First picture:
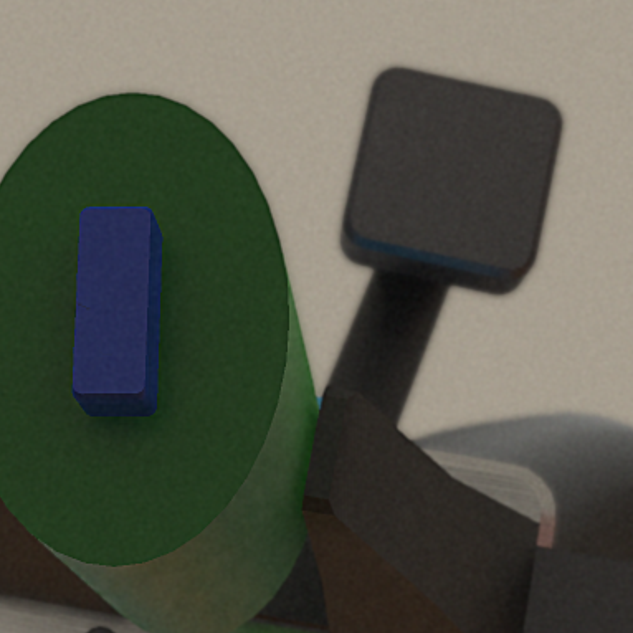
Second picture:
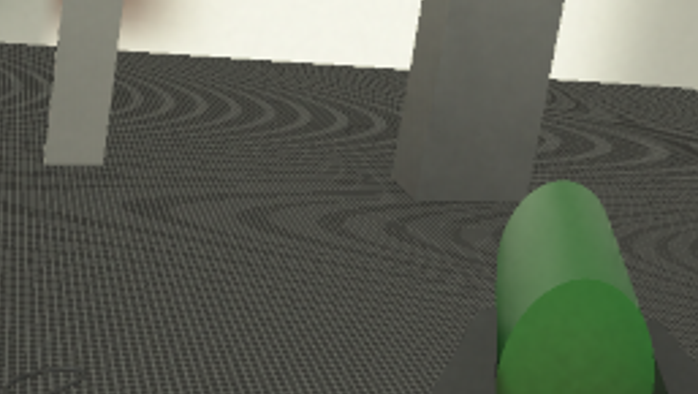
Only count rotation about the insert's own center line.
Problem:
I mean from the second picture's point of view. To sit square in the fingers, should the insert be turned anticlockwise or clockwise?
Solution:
Anticlockwise
